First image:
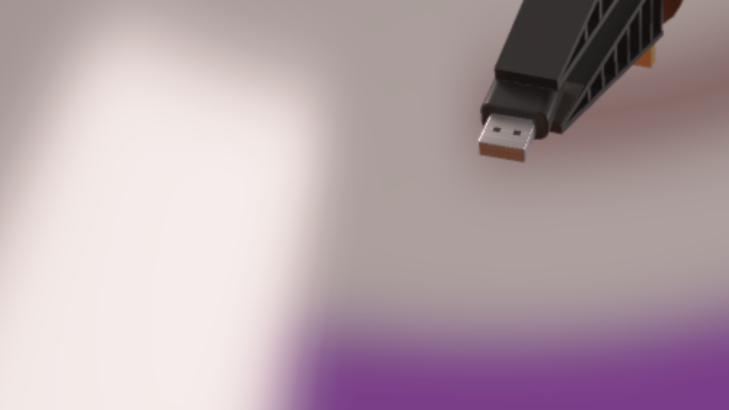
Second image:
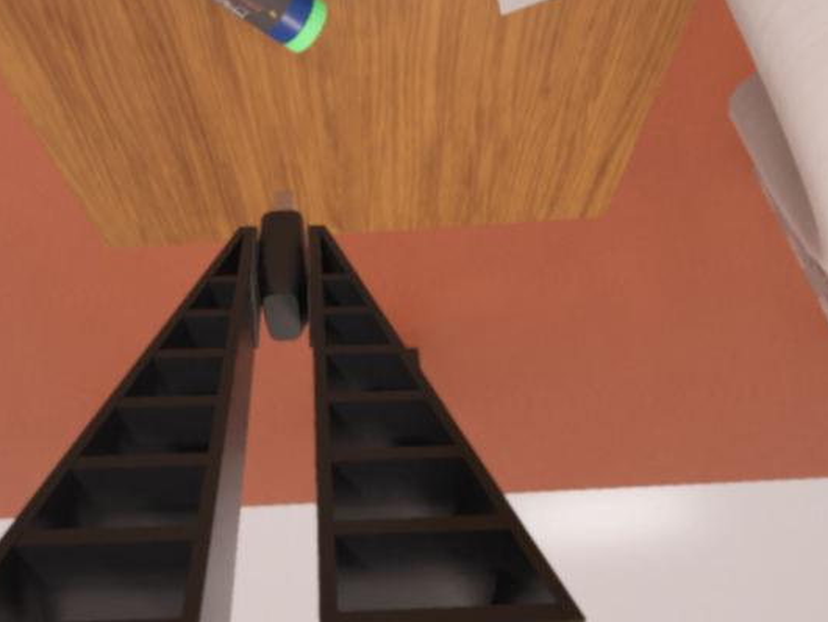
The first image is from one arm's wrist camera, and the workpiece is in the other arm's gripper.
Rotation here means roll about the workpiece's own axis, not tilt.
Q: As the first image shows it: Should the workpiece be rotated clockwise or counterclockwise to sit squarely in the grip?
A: Counterclockwise
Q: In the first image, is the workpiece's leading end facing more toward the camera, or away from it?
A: Toward
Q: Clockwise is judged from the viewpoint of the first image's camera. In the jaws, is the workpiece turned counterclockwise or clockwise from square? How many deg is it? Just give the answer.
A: 4° clockwise
